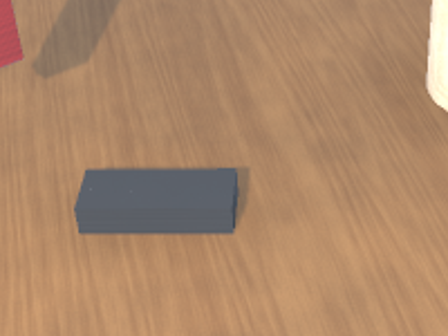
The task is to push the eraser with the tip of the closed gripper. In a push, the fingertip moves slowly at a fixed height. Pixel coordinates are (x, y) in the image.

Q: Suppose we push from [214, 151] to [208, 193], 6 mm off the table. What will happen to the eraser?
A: It slides, and turns clockwise by about 30° (seen from above).
